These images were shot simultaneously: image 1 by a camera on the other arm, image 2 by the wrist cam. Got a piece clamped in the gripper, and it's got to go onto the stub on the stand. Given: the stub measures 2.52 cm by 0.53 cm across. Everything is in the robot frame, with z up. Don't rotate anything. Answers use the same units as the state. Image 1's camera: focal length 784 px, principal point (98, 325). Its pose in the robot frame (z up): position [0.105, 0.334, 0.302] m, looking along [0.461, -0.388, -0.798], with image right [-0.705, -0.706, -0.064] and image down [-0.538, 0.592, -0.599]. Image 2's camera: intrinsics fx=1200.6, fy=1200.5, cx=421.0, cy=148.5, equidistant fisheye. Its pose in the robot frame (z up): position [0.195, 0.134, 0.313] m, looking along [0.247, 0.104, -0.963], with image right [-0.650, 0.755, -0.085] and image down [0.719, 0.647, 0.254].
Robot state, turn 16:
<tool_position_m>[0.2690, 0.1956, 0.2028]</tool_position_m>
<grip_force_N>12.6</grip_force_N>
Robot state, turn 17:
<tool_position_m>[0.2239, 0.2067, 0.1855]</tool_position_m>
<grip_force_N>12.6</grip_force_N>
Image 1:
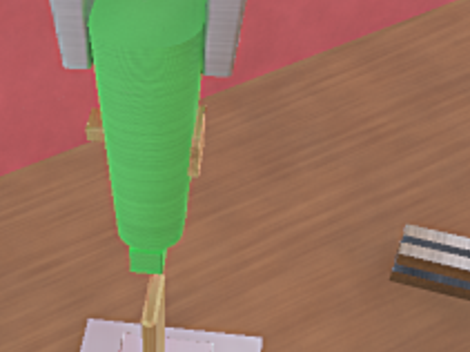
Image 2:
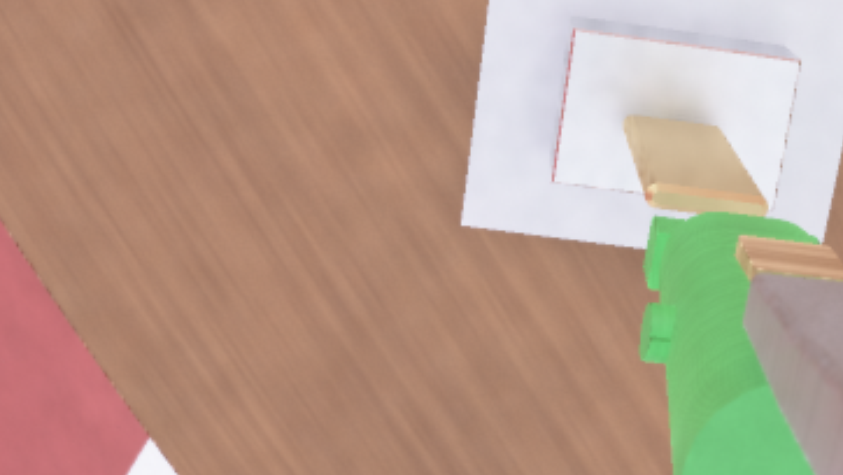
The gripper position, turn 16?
[0.2690, 0.1956, 0.2028]
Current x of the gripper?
0.2239
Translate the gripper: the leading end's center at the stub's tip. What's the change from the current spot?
[0.0000, 0.0002, -0.0291]
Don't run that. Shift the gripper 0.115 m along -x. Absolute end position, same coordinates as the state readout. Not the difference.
[0.1089, 0.2067, 0.1855]
